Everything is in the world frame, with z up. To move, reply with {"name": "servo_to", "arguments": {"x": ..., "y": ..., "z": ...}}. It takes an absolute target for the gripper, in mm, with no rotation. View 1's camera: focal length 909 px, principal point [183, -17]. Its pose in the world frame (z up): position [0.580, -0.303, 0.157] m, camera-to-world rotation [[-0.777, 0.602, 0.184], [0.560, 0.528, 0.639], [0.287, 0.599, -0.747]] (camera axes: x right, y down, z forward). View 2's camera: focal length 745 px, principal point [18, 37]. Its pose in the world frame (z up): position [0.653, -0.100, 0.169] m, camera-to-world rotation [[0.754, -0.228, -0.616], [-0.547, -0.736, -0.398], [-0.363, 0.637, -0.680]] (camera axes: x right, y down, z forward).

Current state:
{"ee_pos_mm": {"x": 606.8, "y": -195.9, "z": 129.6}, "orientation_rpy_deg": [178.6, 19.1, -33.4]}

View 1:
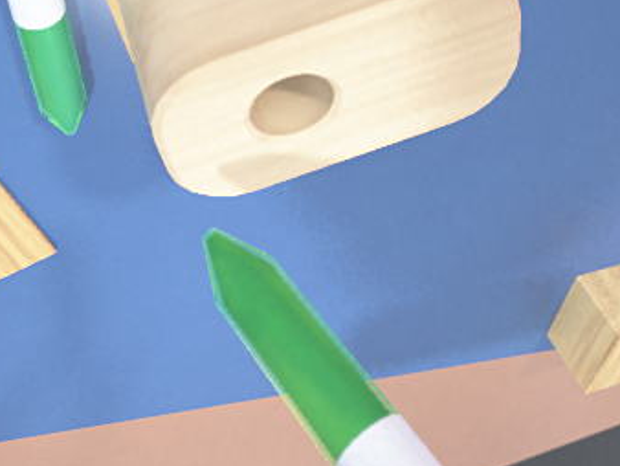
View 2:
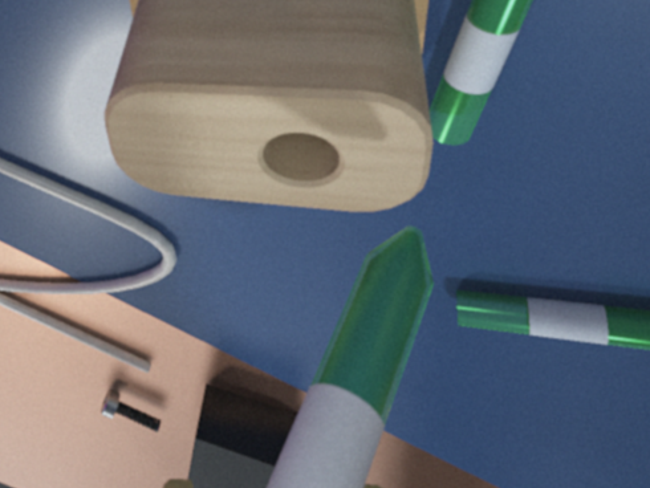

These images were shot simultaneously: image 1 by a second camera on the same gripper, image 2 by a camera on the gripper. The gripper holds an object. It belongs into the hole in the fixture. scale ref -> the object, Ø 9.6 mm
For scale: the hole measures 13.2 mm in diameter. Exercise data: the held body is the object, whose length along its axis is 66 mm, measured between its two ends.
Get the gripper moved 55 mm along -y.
{"name": "servo_to", "arguments": {"x": 606.8, "y": -250.9, "z": 129.6}}
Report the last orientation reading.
[178.6, 19.1, -33.4]
